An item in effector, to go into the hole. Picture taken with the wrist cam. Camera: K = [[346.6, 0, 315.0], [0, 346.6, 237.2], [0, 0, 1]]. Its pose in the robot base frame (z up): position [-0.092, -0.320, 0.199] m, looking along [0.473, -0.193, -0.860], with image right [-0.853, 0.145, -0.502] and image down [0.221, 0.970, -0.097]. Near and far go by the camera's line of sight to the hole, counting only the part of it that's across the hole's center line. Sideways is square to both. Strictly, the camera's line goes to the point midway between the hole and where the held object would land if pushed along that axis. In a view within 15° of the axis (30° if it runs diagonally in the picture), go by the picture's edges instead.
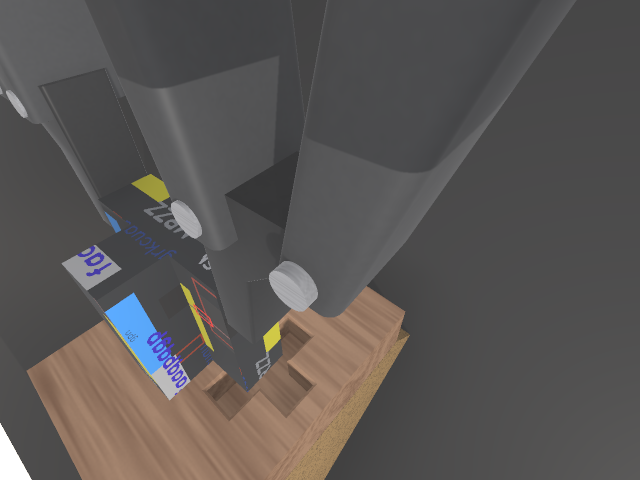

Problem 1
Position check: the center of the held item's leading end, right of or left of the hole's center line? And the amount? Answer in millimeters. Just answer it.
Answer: 9.5 mm left
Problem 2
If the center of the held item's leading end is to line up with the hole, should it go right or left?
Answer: right
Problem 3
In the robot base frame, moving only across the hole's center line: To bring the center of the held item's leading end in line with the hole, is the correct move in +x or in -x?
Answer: -x
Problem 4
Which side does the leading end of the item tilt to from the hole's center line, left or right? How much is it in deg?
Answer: 1° left
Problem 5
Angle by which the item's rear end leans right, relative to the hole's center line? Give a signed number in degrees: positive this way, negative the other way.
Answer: 1
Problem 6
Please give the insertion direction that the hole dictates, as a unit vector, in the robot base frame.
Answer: [0.48, 0.55, -0.68]
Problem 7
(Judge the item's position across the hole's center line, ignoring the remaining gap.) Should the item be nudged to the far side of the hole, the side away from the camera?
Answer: Yes
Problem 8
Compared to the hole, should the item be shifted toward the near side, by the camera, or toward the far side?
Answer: Toward the far side, 3.3 mm.
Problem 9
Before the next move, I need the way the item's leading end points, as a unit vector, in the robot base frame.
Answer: [0.49, 0.57, -0.66]
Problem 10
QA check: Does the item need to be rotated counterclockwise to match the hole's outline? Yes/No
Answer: No
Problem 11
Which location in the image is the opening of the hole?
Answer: (261, 361)
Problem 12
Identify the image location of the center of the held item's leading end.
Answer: (216, 330)
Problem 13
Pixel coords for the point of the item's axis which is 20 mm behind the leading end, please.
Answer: (199, 283)
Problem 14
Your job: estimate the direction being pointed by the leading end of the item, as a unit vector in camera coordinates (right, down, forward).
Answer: [0.00, 0.72, 0.69]
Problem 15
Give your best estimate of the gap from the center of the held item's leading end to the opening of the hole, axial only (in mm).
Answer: 33.5
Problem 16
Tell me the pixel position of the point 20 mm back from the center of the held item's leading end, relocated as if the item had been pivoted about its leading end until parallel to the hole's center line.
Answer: (197, 285)
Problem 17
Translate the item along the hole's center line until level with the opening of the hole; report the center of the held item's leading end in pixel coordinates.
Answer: (238, 381)
